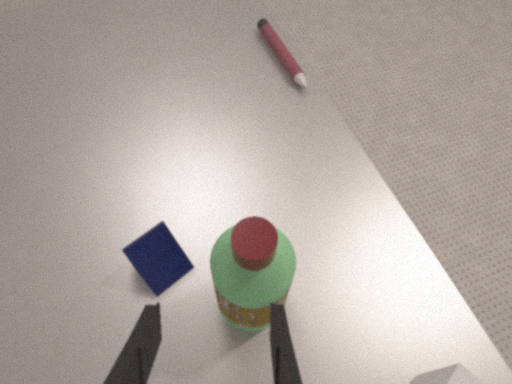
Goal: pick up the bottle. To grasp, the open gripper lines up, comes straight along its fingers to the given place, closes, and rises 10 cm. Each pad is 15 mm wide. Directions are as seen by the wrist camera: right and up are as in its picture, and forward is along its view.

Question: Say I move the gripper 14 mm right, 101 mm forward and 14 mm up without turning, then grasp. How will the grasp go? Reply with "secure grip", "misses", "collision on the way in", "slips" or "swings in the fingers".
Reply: secure grip
